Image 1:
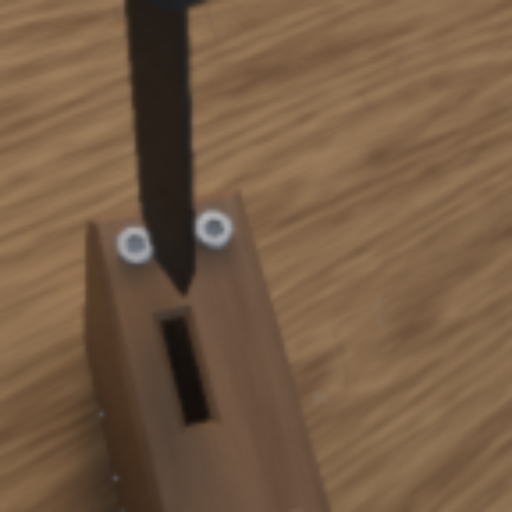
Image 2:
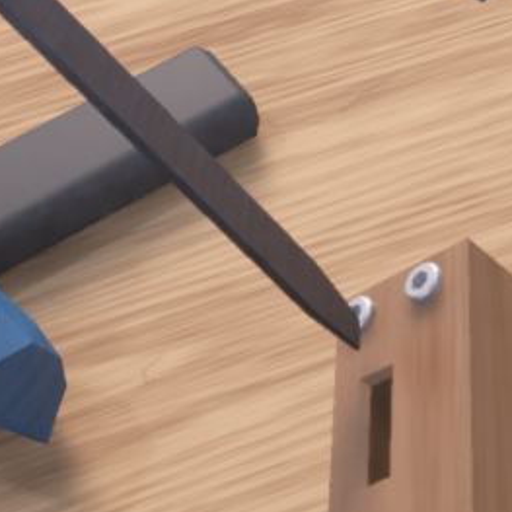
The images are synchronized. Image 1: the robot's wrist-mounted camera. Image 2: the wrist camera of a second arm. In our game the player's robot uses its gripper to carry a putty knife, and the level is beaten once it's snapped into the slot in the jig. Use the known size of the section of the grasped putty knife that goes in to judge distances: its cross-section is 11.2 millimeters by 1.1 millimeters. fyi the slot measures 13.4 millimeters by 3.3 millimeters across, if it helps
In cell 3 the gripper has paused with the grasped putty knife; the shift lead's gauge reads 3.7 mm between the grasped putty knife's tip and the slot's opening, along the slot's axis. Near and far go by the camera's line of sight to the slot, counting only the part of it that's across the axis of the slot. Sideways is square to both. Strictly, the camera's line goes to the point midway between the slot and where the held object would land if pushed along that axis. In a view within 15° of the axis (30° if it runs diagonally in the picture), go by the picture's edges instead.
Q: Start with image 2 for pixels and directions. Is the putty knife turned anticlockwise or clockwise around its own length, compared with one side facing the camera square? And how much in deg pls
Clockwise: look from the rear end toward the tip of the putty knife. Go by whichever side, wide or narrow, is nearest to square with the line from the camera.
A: Clockwise, 21°
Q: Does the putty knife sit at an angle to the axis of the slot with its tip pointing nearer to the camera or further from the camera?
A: Nearer
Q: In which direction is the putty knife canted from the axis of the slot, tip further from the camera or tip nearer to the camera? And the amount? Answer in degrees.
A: Nearer, 12°
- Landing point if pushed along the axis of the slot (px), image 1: [168, 285]
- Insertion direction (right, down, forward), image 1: [0.00, 0.47, 0.88]
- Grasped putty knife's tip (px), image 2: [358, 334]
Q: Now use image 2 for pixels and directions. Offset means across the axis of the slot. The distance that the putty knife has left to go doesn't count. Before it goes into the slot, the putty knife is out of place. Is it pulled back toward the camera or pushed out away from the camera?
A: Pushed out
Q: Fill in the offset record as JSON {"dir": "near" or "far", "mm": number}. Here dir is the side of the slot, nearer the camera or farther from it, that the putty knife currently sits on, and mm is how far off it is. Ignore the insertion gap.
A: {"dir": "far", "mm": 7}
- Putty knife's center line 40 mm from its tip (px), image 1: [158, 63]
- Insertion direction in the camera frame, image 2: [0.59, 0.41, 0.70]
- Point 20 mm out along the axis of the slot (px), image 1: [198, 321]
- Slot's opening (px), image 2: [374, 427]
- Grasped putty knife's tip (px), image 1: [169, 276]
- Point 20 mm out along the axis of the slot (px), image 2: [244, 347]
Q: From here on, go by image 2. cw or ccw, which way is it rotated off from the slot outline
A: ccw
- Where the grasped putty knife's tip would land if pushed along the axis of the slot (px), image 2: [379, 348]
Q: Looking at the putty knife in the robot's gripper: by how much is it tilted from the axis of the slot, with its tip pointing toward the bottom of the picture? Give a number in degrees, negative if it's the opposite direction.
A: 10
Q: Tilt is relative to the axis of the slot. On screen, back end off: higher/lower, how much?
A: Higher, 10°
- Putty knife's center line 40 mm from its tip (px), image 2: [92, 69]
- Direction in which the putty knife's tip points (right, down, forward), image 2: [0.59, 0.62, 0.52]
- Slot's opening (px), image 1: [185, 368]
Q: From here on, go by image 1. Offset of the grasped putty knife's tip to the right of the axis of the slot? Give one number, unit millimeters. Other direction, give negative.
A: -4
